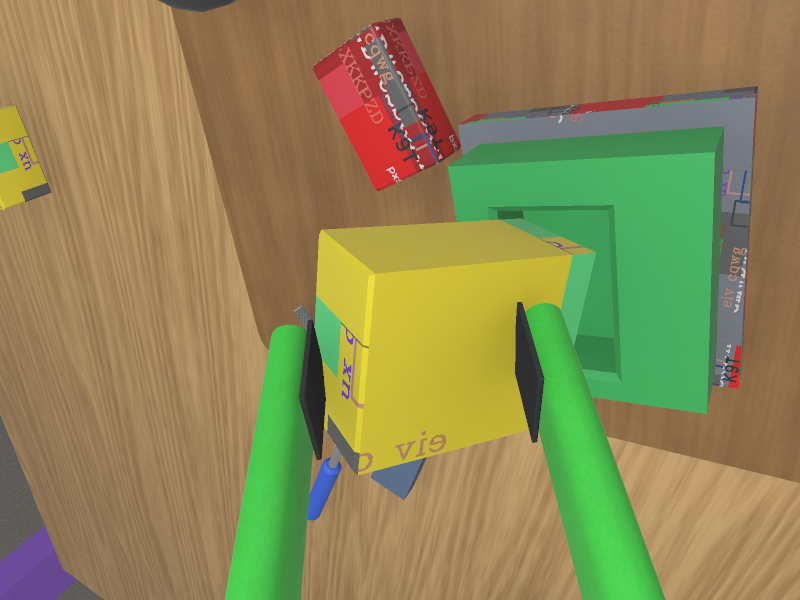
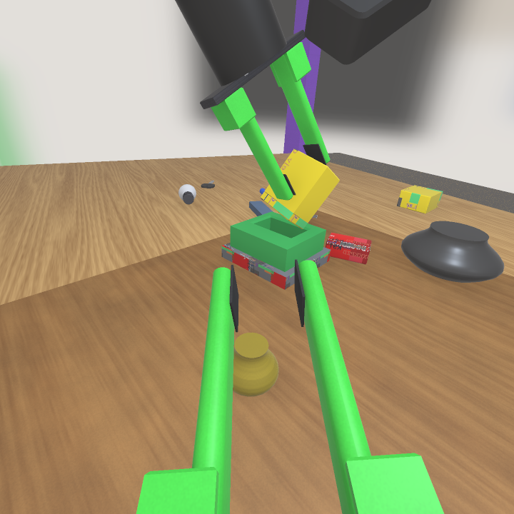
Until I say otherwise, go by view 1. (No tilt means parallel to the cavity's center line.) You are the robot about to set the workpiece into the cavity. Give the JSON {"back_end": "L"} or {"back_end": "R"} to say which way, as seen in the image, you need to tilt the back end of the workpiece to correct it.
{"back_end": "R"}
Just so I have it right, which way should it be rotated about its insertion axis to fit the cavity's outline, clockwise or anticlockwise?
Anticlockwise
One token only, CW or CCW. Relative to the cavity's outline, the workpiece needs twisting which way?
CCW
